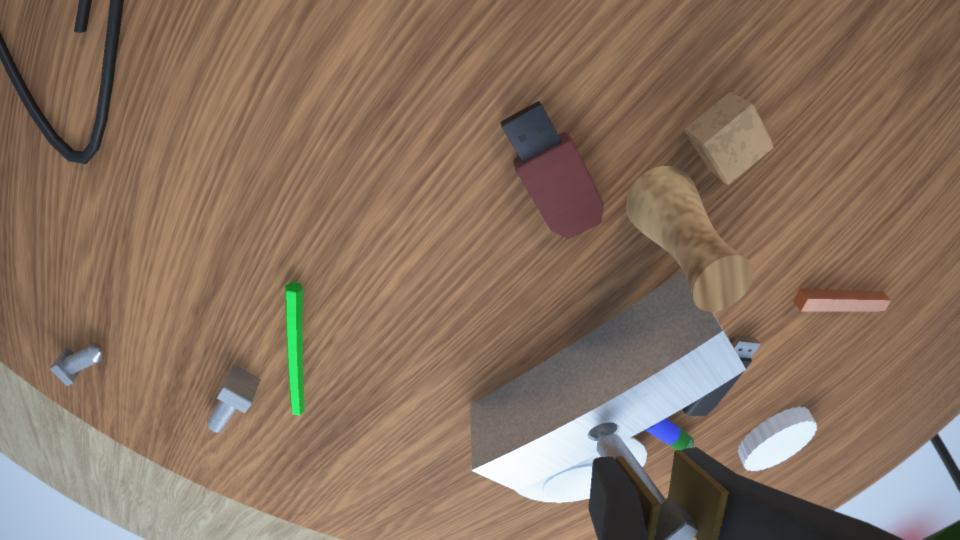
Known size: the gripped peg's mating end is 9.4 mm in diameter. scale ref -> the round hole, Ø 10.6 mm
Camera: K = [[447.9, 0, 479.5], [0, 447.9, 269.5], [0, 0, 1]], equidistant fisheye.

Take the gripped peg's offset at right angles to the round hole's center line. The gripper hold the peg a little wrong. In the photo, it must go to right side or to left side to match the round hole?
Right side

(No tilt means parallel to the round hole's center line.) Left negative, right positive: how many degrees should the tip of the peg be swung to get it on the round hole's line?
16°

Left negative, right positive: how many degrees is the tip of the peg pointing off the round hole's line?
-16°

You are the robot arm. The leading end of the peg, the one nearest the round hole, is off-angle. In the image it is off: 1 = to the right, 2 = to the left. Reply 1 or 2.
2

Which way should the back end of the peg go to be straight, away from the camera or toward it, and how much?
Away from the camera, 9 degrees.

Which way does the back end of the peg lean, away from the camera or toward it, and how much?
Toward the camera, 9 degrees.

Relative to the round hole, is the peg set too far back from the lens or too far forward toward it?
Too far forward toward the lens, 2.0 mm.

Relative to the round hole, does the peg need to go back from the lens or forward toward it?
Back from the lens, 2.0 mm.

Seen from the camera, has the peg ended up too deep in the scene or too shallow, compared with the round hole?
Too shallow
